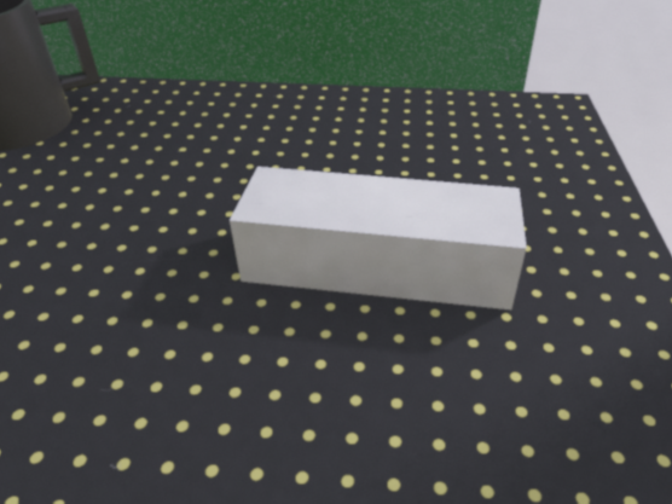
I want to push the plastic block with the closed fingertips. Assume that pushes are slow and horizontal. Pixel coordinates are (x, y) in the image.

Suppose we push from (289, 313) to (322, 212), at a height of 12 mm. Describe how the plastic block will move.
It slides, and turns clockwise by about 40° (seen from above).
